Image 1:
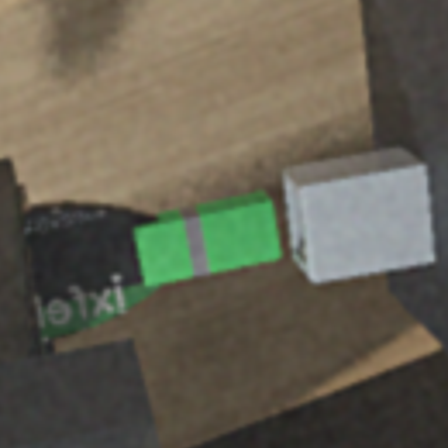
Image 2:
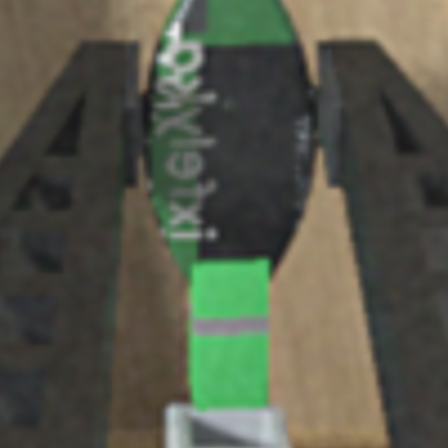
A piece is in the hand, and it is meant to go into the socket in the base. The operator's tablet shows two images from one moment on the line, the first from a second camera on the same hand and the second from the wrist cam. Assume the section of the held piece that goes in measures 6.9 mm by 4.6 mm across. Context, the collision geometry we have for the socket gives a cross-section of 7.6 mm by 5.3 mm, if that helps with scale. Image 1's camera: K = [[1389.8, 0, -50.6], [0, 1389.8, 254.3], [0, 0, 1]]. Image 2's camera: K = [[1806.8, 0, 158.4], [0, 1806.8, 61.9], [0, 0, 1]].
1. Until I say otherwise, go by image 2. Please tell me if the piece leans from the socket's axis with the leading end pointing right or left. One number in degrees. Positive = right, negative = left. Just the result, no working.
3
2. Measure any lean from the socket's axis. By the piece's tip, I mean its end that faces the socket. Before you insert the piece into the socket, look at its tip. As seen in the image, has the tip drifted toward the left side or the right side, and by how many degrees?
The right side, 3 degrees
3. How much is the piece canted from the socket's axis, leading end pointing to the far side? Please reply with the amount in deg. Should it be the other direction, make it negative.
-1
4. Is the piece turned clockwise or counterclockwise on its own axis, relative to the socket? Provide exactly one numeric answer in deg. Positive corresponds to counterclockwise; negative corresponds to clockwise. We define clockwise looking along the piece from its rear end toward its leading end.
0
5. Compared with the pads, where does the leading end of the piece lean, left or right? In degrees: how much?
0°
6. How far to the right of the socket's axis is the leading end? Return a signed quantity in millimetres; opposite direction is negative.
0
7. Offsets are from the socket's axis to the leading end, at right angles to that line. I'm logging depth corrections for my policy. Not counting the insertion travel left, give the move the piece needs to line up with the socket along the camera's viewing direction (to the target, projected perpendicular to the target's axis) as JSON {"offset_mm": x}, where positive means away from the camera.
{"offset_mm": -2}
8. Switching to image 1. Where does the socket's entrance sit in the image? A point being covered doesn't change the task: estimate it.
[296, 224]
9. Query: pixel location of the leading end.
[272, 223]
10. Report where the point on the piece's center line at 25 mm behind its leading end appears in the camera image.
[57, 268]
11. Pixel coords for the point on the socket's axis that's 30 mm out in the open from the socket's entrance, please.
[33, 271]
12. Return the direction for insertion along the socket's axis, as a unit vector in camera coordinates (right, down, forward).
[0.98, -0.18, -0.05]
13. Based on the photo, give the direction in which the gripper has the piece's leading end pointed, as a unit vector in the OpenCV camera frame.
[0.97, -0.21, -0.09]
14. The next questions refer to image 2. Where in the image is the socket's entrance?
[230, 428]
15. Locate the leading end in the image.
[229, 397]
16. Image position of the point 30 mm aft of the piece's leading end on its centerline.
[229, 108]
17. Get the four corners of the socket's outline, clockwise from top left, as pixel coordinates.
[188, 413], [266, 412], [273, 444], [192, 445]
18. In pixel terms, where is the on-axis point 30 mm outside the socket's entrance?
[245, 144]
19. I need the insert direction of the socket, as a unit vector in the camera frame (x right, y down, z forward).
[-0.03, 0.92, 0.39]
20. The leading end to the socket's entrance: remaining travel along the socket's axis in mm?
2 mm
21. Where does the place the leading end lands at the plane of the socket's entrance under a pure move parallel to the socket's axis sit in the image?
[228, 417]
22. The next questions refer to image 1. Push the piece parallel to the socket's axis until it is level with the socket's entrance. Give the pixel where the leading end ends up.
[292, 220]
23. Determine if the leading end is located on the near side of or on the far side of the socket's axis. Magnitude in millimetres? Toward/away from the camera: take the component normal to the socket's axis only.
far side, 2 mm
